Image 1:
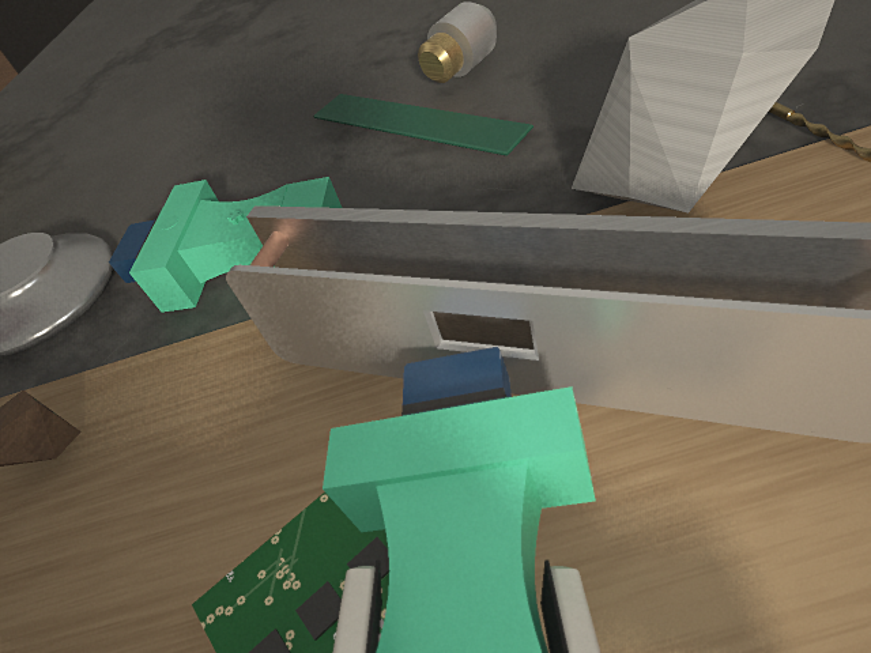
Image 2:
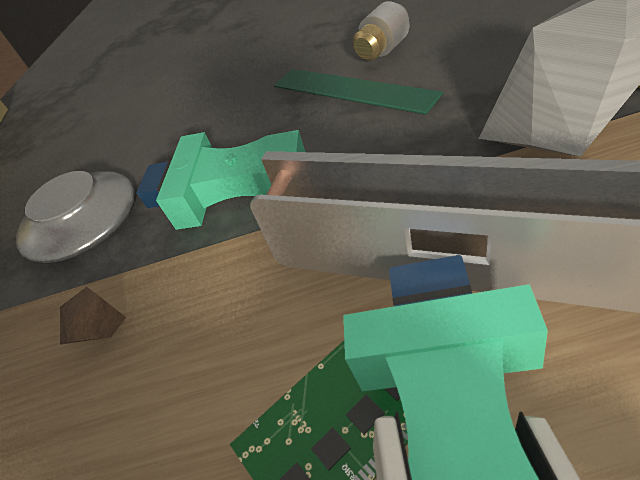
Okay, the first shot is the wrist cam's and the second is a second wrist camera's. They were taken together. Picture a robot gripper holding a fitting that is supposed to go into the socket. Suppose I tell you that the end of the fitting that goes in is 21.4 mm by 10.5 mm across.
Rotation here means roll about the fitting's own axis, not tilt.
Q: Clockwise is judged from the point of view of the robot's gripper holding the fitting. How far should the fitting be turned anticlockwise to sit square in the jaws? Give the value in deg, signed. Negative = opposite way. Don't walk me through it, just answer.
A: -17

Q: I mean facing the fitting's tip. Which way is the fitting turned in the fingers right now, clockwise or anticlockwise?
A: Clockwise

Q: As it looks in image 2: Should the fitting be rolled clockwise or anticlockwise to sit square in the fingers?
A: Clockwise

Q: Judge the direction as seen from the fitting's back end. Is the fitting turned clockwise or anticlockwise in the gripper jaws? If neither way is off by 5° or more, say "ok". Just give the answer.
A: Anticlockwise
